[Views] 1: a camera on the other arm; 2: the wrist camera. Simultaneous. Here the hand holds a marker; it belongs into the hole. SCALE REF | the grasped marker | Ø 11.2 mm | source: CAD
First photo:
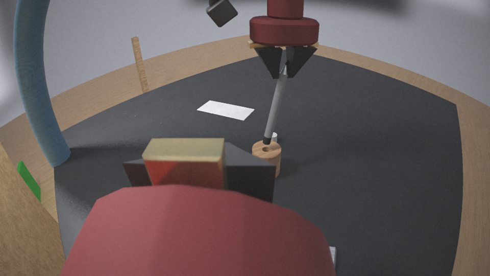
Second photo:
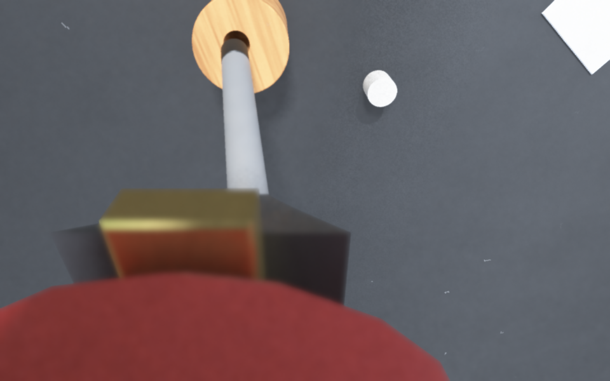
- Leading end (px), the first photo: (266, 143)
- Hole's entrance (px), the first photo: (266, 149)
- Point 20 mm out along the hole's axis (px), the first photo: (266, 137)
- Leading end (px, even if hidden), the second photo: (234, 50)
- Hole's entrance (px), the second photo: (236, 44)
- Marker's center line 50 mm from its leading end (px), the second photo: (241, 126)
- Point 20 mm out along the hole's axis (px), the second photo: (232, 56)
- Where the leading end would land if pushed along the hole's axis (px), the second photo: (236, 44)
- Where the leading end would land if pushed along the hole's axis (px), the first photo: (266, 149)
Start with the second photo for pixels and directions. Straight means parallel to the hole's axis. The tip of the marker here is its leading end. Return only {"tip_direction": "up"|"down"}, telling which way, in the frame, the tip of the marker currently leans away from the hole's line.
{"tip_direction": "up"}
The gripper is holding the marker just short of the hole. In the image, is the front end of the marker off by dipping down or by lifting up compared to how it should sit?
up
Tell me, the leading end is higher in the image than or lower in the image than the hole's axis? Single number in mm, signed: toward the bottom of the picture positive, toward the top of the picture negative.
0.0
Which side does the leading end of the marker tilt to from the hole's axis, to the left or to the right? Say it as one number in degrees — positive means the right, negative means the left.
-7
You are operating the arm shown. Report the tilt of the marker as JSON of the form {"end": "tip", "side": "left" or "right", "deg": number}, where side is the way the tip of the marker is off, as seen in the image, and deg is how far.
{"end": "tip", "side": "left", "deg": 7}
